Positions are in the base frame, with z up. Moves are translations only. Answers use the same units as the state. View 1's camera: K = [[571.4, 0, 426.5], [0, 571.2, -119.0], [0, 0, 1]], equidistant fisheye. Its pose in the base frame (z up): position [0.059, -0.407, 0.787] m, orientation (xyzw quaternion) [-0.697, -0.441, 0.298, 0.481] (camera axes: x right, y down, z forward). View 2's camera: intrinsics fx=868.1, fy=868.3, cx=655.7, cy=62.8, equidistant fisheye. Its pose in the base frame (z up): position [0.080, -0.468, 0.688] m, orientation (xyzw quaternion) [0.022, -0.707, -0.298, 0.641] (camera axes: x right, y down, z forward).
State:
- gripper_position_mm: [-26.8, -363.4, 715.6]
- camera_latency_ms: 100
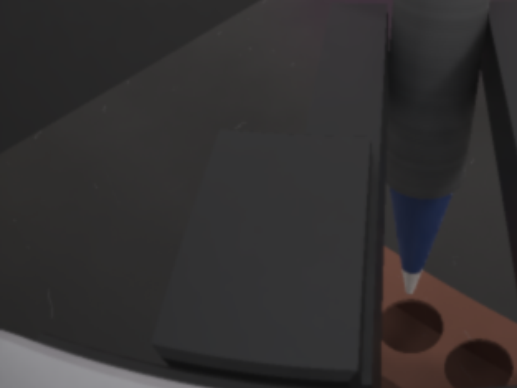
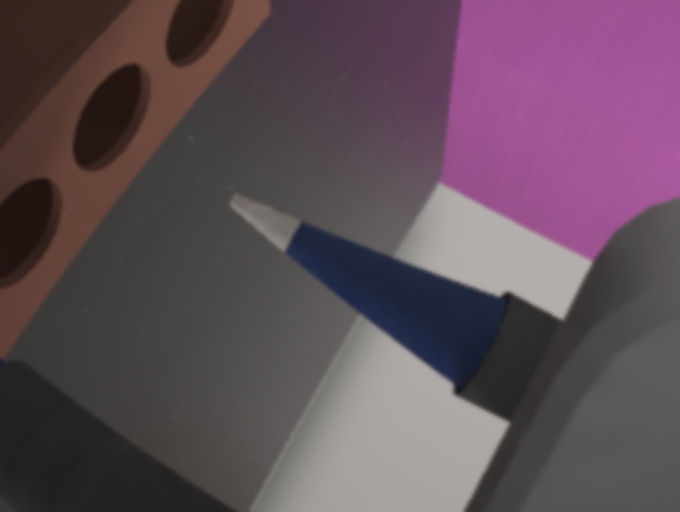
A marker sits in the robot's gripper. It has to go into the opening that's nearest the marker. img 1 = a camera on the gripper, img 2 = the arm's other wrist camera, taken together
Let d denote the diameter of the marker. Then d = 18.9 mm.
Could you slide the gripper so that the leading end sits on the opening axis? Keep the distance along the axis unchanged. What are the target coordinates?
[-27.7, -363.0, 715.6]

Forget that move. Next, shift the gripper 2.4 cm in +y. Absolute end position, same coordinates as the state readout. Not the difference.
[-26.8, -339.4, 715.6]
